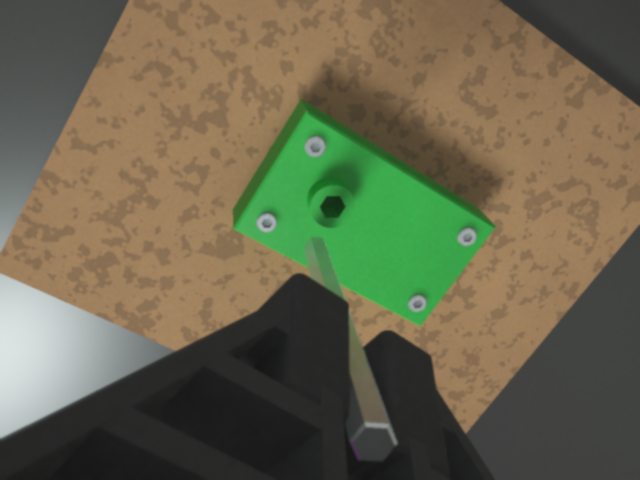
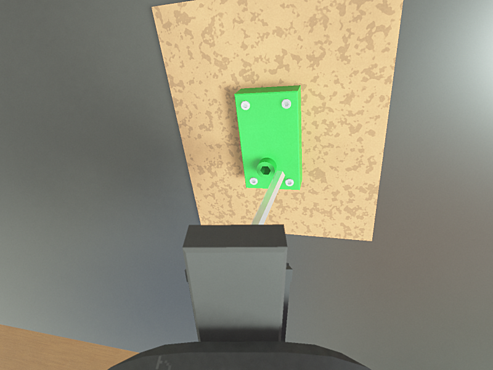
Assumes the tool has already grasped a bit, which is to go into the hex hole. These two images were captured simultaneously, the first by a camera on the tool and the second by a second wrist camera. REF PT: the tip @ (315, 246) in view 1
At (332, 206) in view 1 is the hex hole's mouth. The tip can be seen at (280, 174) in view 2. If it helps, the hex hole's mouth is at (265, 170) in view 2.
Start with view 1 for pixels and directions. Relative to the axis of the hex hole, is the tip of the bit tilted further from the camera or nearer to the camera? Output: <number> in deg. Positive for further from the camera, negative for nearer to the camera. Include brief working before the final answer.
If it were straight, the bit would be seen about 25° from end-on
It's seen about 16° from end-on
Its tail end leans 25 - 16 = 9° nearer to the camera, so its tip points further from the camera
Final answer: 9

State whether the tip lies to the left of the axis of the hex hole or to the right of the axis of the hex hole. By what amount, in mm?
left, 6.5 mm

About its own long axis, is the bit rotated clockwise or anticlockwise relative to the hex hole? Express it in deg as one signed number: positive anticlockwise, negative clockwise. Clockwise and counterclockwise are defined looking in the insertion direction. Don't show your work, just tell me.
-5

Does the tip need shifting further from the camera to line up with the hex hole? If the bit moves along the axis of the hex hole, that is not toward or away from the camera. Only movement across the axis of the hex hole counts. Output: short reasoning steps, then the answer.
View 1: tip at (315, 246), hex hole at (332, 206)
View 2: tip at (280, 174), hex hole at (265, 170)
Let g be the gap along the axis, d the offset away from view 1's camera, and s the offset to the right in view 1
s ≈ -6.5 mm
In view 1 it looks 6.5 mm out along the axis: 0.38 g + 0.92 d + 0.05 s = 6.5
In view 2 it looks -1.4 mm out along the axis: 0.5 g - 0.84 d - 0.19 s = -1.4
Solving: g = 4.2 mm, d = 5.7 mm
Final answer: no

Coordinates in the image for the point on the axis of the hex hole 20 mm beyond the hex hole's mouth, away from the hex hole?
(348, 243)

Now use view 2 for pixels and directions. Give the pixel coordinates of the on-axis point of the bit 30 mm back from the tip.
(262, 212)

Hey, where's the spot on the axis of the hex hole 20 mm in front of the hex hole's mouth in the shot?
(256, 189)

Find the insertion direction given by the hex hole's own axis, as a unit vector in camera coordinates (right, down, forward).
[0.26, -0.50, 0.83]

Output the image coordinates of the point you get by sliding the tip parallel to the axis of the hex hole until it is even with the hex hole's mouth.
(281, 170)

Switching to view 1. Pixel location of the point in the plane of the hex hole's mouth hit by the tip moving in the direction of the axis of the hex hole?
(312, 239)
